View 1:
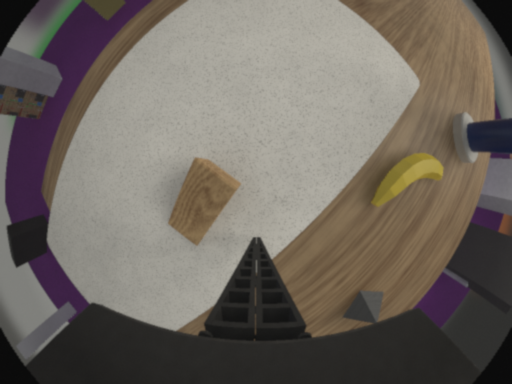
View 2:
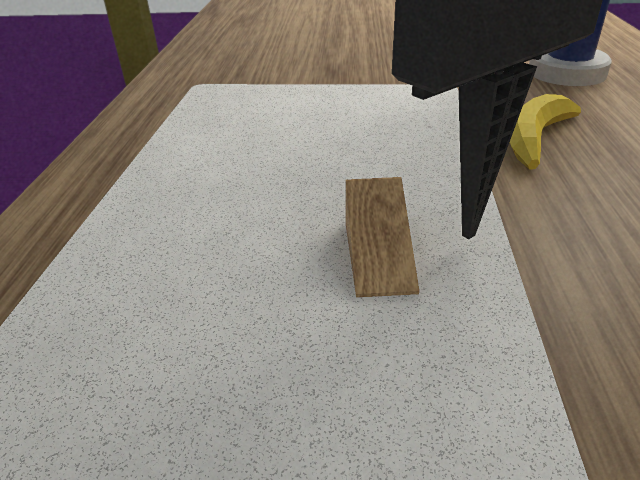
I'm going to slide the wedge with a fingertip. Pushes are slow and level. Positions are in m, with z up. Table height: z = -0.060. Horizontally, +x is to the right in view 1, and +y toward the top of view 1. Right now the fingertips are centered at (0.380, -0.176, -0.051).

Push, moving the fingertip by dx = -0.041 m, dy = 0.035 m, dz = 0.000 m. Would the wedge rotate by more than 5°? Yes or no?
No
